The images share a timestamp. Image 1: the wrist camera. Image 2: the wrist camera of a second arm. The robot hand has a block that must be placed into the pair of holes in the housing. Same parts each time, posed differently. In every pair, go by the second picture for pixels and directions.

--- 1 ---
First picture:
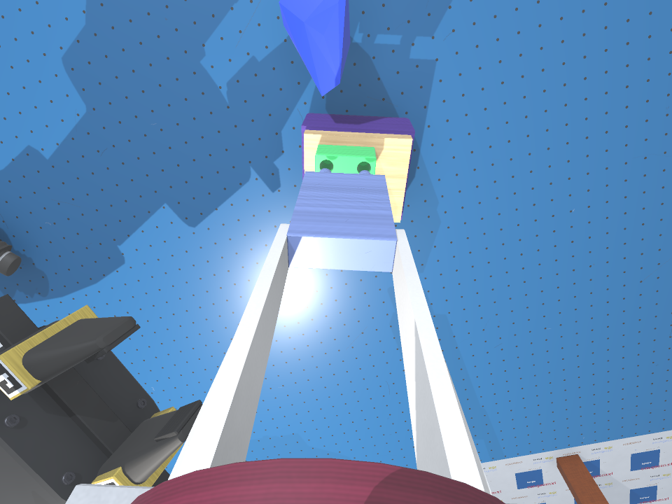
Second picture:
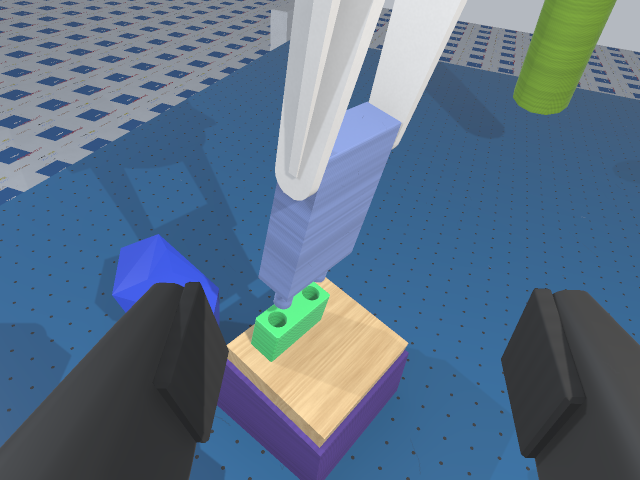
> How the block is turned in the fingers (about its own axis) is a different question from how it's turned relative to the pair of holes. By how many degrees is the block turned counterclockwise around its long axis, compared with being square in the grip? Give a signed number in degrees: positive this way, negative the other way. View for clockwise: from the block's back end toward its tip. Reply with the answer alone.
0
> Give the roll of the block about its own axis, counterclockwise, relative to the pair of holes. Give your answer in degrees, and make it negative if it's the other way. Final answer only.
0
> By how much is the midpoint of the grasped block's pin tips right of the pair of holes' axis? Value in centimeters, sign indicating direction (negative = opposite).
0.0
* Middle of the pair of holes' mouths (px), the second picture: (294, 305)
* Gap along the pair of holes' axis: 1.2 cm

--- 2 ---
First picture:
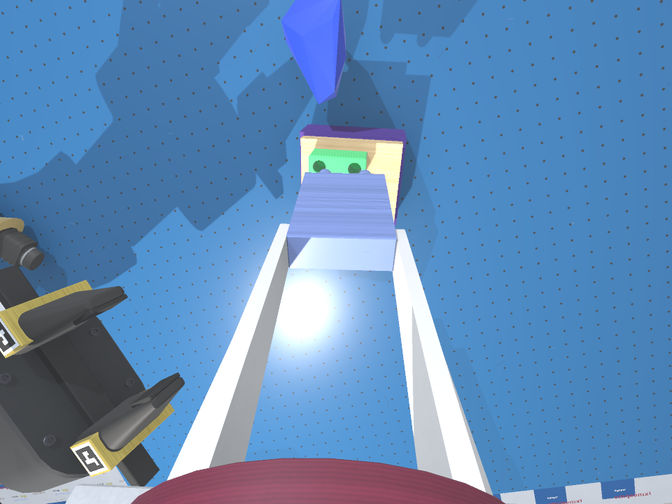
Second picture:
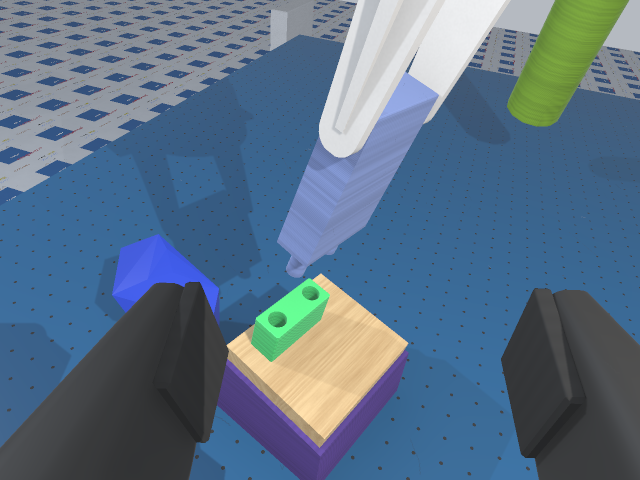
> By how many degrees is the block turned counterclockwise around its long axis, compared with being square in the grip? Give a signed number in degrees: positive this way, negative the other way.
2
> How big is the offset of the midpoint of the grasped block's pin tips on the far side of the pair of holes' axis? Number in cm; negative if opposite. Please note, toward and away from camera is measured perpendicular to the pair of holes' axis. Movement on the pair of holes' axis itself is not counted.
0.8
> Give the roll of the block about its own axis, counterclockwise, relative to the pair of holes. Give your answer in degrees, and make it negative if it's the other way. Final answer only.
1
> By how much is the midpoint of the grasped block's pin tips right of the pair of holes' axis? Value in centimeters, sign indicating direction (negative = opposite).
0.1
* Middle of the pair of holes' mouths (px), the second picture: (294, 305)
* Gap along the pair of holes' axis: 2.3 cm

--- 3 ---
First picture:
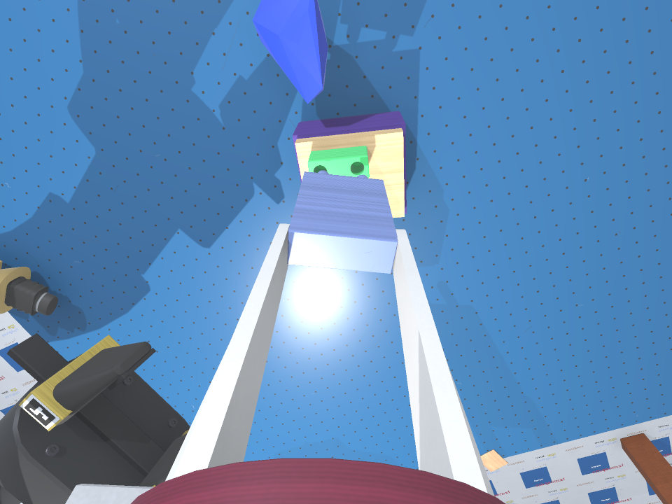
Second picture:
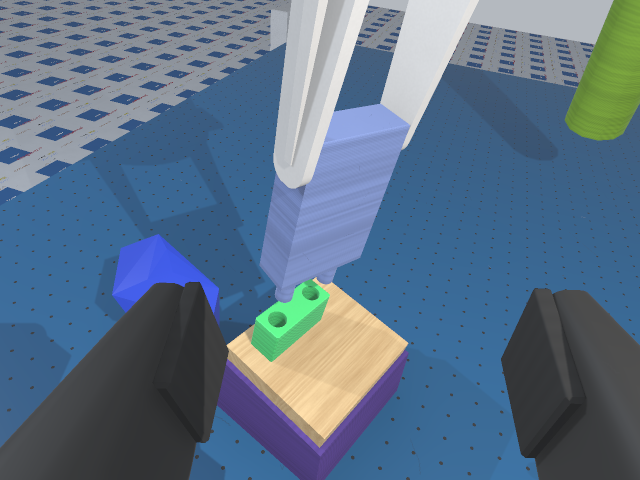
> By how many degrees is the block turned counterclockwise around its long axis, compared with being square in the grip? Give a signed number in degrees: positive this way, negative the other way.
-4
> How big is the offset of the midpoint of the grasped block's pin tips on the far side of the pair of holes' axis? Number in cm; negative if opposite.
0.2
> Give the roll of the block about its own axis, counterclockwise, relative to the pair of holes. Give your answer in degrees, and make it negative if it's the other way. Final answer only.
-12
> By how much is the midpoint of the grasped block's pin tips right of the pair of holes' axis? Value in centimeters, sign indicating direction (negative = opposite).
0.2
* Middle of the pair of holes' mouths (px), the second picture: (294, 305)
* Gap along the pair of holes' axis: 1.2 cm

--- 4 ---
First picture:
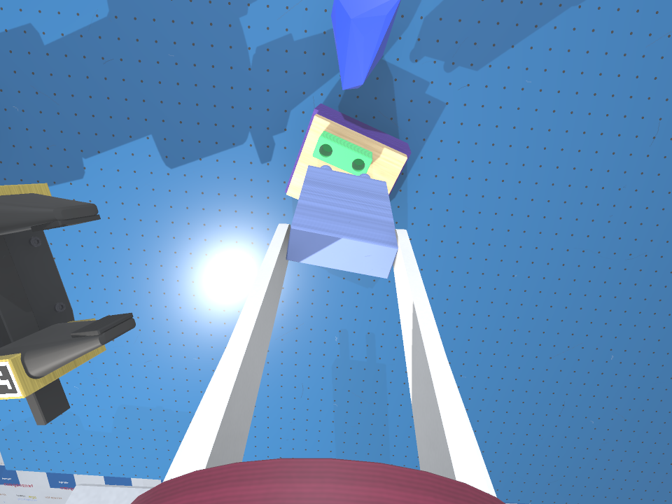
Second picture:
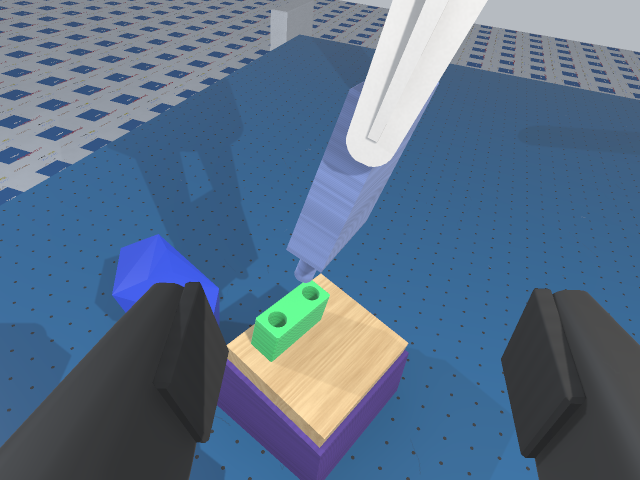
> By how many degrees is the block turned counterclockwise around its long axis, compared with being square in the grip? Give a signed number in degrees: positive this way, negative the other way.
-10
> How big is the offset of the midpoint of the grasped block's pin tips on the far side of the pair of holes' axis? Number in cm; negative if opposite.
0.4
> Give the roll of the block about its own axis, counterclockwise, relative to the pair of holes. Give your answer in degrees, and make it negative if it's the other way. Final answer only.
10
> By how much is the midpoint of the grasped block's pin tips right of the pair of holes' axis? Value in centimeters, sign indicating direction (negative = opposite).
0.3
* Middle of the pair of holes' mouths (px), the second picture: (294, 305)
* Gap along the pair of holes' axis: 2.7 cm

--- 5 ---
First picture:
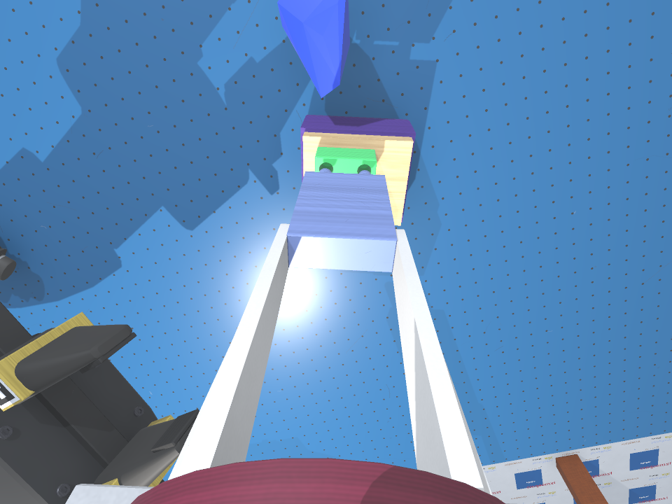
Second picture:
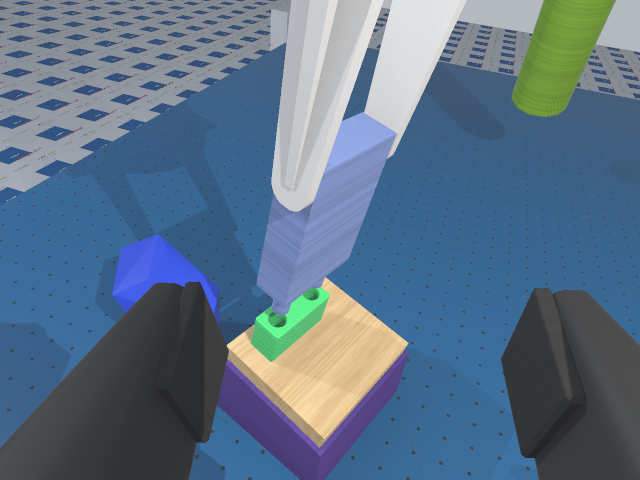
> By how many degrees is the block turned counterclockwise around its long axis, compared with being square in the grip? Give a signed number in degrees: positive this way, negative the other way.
0
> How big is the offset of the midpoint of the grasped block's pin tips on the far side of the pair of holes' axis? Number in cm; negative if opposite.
0.0
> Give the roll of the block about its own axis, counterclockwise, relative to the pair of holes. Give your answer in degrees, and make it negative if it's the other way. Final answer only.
0
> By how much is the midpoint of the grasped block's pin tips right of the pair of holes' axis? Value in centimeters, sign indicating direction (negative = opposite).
0.0
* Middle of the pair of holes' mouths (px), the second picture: (294, 305)
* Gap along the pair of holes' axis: 0.8 cm
